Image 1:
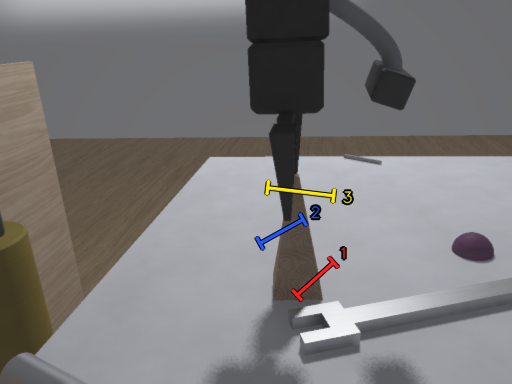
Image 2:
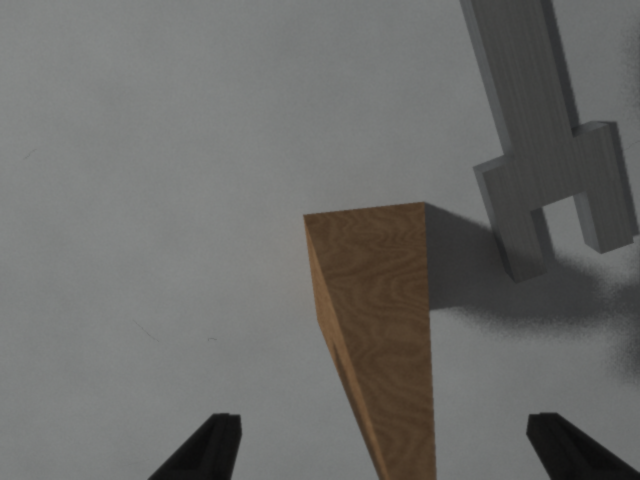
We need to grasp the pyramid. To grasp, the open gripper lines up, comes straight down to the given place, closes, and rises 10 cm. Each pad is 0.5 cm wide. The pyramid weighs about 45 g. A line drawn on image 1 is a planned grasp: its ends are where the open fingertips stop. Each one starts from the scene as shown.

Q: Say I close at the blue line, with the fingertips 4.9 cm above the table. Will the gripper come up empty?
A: Yes.

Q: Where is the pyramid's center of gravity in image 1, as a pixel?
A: (296, 256)

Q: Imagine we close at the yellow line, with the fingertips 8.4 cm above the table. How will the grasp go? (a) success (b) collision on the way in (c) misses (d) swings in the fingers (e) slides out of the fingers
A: c
